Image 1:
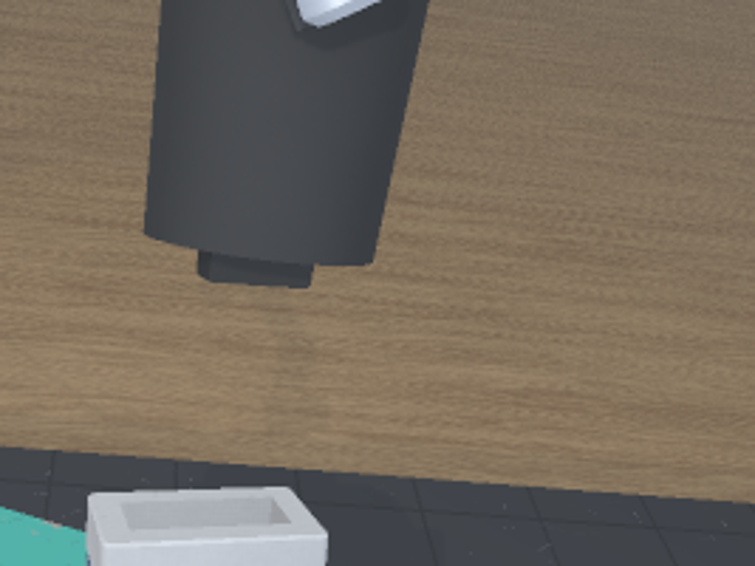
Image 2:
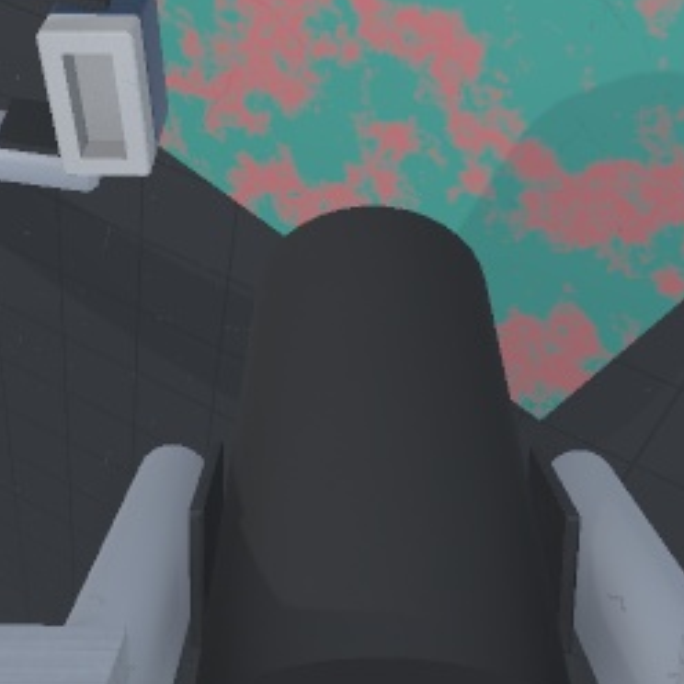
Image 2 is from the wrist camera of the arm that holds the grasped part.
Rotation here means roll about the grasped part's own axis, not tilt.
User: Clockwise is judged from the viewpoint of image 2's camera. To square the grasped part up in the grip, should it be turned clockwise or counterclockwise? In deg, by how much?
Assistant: Clockwise, 6°

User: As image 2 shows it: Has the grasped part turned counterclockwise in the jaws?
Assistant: Yes

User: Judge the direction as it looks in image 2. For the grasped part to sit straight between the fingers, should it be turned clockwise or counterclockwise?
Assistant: Clockwise
